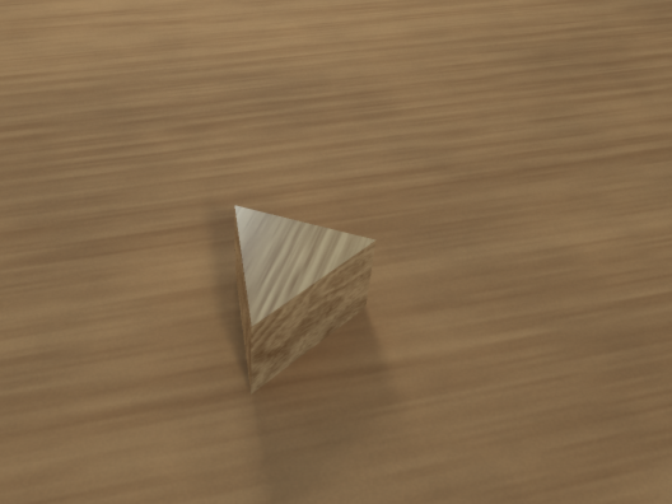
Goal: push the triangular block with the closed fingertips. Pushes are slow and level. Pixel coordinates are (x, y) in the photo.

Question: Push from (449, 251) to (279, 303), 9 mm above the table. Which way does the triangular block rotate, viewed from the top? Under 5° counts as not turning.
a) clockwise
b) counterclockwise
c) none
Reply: a
